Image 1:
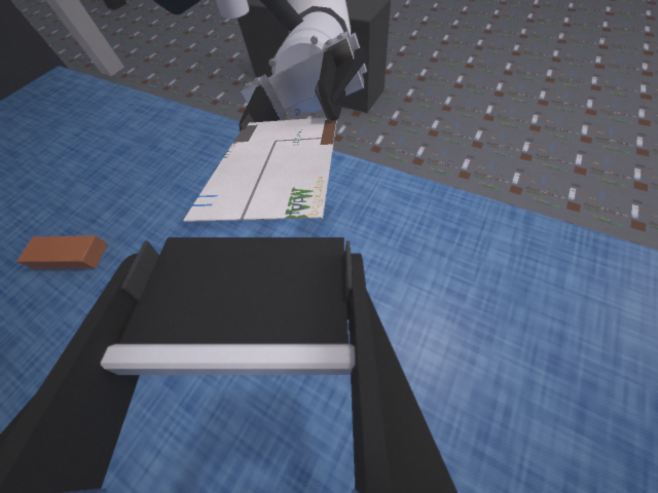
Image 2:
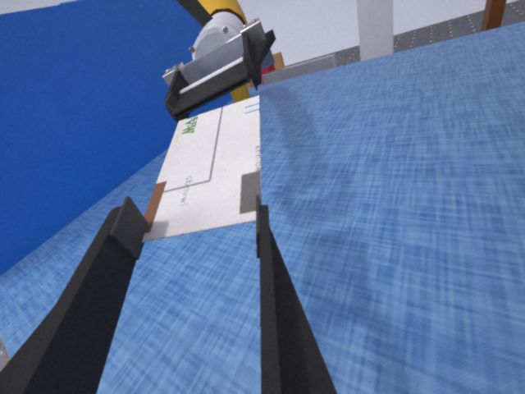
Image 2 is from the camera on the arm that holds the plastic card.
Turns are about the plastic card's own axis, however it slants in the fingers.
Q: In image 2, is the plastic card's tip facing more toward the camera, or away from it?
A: Away
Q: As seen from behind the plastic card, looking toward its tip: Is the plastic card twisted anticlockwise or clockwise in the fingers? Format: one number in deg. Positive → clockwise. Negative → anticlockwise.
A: -18
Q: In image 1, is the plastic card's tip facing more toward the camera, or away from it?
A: Toward
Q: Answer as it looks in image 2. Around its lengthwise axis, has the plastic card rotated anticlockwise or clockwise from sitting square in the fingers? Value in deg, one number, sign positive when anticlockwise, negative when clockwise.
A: 18
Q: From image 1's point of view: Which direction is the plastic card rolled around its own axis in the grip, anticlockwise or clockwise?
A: Clockwise
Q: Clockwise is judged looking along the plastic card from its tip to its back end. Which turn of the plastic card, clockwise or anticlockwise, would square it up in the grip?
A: Anticlockwise
